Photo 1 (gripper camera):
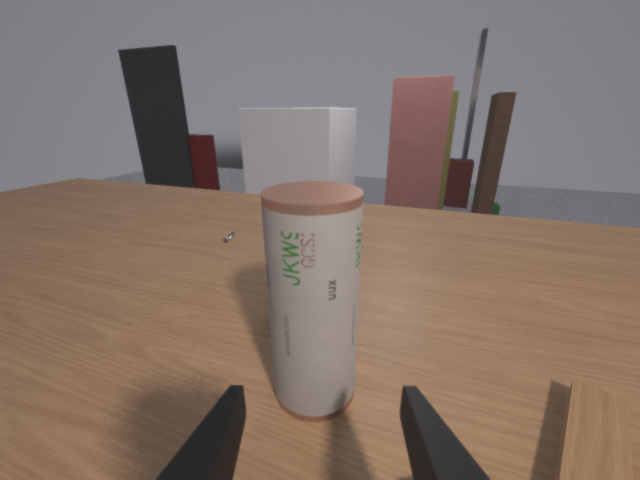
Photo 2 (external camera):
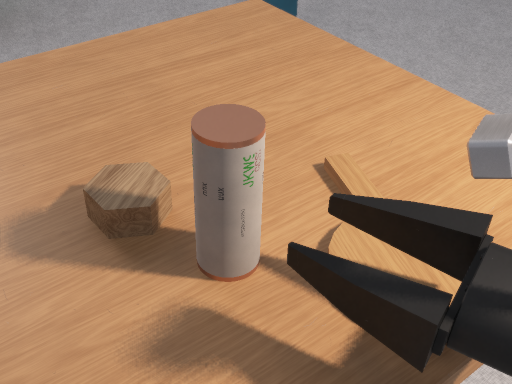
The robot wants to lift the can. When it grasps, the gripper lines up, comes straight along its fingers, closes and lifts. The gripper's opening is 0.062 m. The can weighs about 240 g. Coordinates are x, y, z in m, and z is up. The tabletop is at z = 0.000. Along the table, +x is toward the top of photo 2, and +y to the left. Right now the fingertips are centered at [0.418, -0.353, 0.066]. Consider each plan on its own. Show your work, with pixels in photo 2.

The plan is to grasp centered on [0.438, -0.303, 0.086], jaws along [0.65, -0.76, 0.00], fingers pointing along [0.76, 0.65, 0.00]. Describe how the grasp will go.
Open fingertips: [209, 203] and [274, 172]
Their height above the table: 0.086 m
Way in: clear.
The fingers overlap it by 0.010 m from their tips.
They meet a corner or a slope.
That's too steep for friction to hold.
Answer: It slips out as the fingers close.

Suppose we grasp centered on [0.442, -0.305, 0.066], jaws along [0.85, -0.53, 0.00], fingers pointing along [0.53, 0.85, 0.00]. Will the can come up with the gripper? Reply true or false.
Open fingertips: [221, 226] and [265, 184]
Their height above the table: 0.066 m
Way in: clear.
The fingers overlap it by 0.012 m from their tips.
They meet a corner or a slope.
That's too steep for friction to hold.
Answer: false

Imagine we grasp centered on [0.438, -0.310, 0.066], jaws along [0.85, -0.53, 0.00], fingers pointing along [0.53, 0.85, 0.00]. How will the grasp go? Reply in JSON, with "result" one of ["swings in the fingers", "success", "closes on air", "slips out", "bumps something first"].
Open fingertips: [228, 230] and [271, 187]
Their height above the table: 0.066 m
Way in: clear.
The fingers overlap it by 0.005 m from their tips.
They meet a corner or a slope.
That's too steep for friction to hold.
Answer: {"result": "slips out"}

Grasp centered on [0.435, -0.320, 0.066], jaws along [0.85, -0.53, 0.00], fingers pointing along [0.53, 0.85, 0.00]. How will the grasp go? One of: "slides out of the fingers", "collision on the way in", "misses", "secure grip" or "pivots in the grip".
Open fingertips: [241, 233] and [284, 190]
Their height above the table: 0.066 m
Way in: clear.
Between the pads: nothing. They close 0.005 m short of it.
Answer: misses
